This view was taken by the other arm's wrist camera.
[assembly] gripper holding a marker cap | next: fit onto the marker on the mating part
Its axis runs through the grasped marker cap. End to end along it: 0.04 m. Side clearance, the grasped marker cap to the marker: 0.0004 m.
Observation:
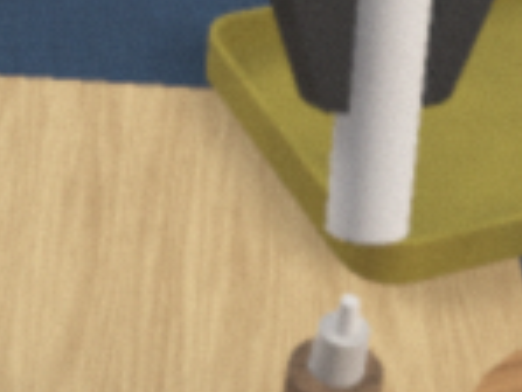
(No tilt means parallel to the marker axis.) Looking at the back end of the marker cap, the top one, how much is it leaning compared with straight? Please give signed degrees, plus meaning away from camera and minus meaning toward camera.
+20°
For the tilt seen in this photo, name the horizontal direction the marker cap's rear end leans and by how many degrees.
Left, 7°
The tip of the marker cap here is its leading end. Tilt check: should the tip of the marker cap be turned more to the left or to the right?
left
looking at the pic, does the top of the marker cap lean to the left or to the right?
left
